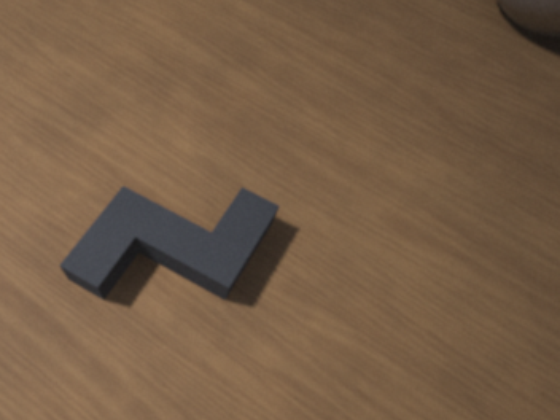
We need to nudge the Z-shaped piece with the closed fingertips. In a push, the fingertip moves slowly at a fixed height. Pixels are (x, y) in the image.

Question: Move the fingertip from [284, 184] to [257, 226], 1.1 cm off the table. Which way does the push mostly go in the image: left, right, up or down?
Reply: down

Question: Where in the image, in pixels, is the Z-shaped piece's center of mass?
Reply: [173, 242]

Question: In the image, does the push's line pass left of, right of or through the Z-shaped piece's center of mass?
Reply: Right of it

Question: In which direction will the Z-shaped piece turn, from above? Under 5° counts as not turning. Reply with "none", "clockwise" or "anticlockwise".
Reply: clockwise
